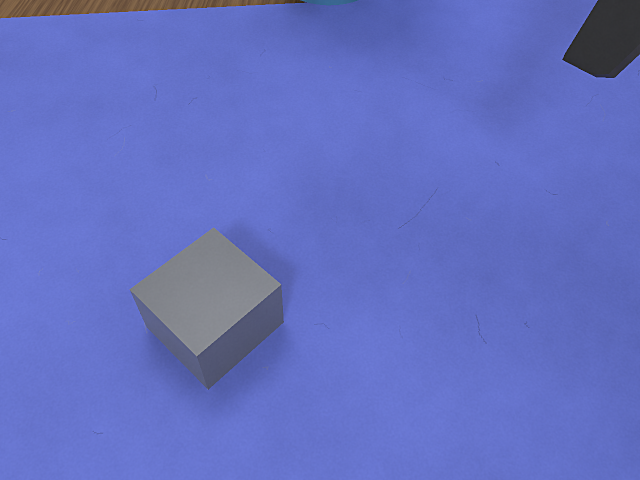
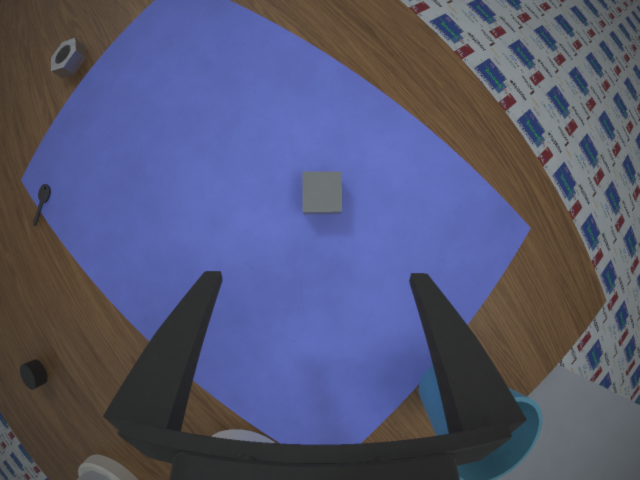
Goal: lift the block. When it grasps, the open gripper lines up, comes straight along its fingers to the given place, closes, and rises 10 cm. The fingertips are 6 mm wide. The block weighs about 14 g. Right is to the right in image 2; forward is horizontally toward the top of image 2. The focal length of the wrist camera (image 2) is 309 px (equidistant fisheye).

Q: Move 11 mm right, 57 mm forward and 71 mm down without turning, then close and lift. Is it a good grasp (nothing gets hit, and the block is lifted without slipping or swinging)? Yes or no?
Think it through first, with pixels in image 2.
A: Open fingertips: (269, 181) and (394, 183)
Their height above the table: 19 mm
Way in: clear.
The fingers overlap it by 4 mm from their tips.
Width at the pads: 26 mm
Once gripped, the pads press on it head-on.
Weight: about 14 g
Center of mass: (321, 193)
The pads can hold that.
Answer: Yes

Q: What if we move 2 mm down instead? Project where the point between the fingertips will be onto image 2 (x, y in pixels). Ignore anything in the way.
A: (315, 276)

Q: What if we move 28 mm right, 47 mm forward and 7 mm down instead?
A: (373, 177)
